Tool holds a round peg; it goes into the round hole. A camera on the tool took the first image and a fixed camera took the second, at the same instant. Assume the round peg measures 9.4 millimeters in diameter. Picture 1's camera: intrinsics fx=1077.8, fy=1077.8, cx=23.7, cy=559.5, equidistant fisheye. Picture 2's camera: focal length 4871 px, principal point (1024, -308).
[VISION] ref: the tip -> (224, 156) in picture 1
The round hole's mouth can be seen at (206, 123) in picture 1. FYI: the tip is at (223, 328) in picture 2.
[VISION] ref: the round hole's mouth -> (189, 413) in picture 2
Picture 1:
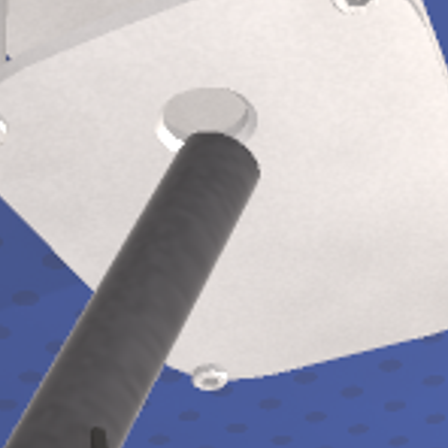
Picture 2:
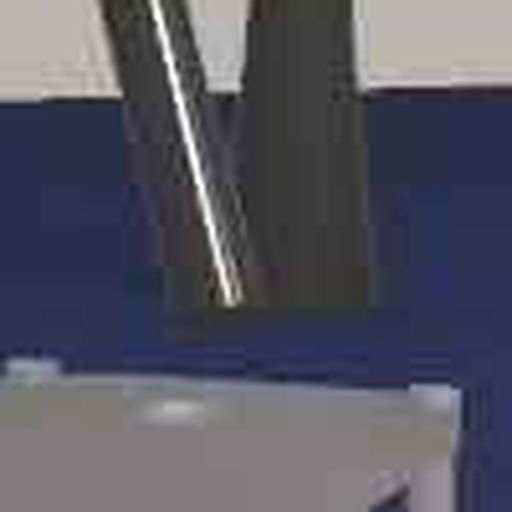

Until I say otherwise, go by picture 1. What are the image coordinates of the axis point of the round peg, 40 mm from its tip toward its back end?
(70, 433)
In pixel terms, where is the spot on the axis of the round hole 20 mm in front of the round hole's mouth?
(222, 255)
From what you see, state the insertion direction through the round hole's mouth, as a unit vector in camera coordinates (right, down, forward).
[0.01, -0.93, 0.35]
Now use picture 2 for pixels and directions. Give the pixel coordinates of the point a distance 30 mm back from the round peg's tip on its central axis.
(158, 65)
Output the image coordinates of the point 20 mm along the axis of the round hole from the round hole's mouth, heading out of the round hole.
(192, 228)
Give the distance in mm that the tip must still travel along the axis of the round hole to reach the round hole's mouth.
8.8 mm
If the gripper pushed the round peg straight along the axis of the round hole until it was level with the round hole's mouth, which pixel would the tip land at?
(222, 410)
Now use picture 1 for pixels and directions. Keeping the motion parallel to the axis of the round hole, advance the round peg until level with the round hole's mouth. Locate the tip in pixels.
(216, 100)
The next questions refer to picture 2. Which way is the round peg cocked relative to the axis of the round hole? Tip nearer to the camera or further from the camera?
nearer
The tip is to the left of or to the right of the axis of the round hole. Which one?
right
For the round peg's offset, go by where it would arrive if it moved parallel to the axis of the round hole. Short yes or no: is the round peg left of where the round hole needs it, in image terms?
No
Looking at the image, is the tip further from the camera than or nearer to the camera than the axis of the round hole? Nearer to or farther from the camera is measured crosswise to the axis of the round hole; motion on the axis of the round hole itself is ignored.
further
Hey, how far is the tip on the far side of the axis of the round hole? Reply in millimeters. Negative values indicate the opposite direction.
1.9
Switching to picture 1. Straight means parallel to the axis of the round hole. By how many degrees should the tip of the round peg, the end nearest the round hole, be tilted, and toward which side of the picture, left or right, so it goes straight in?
25° to the left
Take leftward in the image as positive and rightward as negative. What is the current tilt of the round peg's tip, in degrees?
-25°
